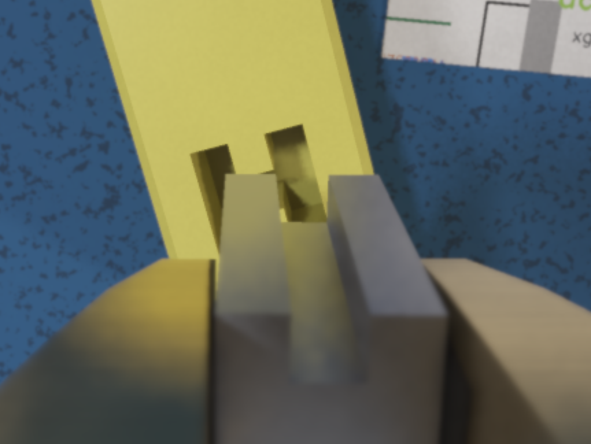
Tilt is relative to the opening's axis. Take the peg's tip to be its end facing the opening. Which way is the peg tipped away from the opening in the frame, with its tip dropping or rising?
rising

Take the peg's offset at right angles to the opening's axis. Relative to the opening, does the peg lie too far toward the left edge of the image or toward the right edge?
It lies too far toward the right edge.

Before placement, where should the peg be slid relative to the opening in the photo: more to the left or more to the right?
It should be slid more to the left.

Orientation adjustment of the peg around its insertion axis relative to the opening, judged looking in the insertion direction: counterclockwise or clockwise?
counterclockwise

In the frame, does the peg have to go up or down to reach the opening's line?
It has to go down in the frame.

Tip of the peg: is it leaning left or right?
Left.

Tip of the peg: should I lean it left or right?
Right.

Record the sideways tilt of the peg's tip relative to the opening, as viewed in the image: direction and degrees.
Left, 2°
